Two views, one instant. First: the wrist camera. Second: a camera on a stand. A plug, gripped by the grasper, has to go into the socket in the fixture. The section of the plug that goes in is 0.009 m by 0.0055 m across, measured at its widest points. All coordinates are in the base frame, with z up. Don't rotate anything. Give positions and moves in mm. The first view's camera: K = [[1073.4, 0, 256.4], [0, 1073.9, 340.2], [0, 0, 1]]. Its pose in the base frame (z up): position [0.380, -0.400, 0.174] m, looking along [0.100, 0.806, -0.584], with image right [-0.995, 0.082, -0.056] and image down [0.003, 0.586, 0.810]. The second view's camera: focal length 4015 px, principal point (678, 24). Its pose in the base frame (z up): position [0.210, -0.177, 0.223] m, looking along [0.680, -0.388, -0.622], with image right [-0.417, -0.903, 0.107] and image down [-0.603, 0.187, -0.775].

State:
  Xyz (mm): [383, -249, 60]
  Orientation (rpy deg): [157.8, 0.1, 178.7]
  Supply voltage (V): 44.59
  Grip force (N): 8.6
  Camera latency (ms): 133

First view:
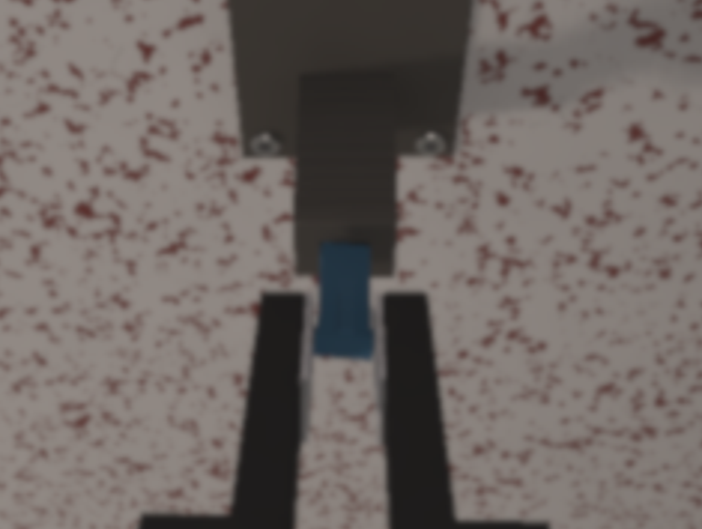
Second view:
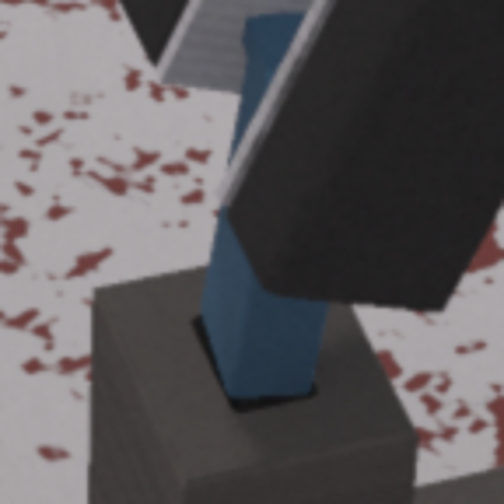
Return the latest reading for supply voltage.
44.59 V

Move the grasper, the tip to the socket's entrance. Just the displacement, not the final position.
[0, 0, 0]
